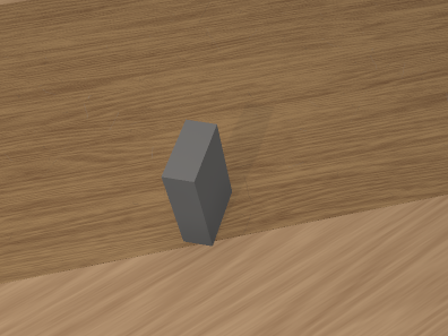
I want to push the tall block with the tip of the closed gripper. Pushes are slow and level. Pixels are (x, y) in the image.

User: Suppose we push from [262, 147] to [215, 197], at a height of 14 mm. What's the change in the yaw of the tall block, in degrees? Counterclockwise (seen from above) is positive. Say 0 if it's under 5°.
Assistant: 0
